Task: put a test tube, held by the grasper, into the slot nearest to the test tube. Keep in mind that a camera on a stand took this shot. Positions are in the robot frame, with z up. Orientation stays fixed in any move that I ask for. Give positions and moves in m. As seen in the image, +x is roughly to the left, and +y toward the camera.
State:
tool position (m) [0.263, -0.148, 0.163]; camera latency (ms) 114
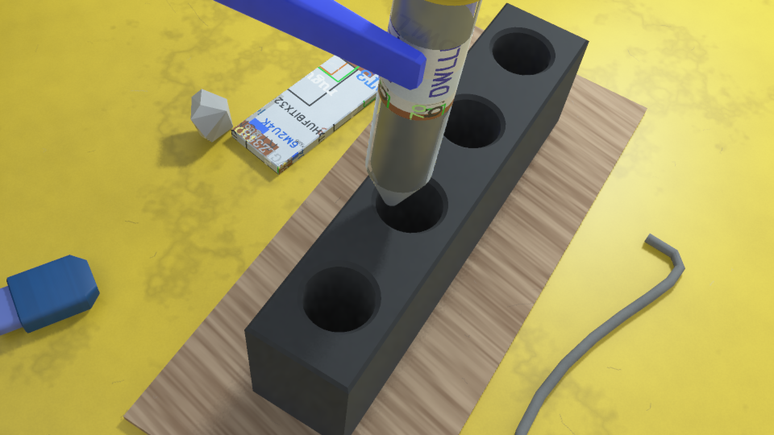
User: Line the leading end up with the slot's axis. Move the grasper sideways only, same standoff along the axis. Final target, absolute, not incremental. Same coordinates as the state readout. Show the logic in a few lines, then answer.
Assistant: Now at [0.263, -0.148, 0.163]
Move by [-0.008, 0.000, 0.000]
x: 0.263 - 0.008 = 0.255
y: -0.148 + 0.000 = -0.148
z: 0.163 + 0.000 = 0.163
So: [0.255, -0.148, 0.163]
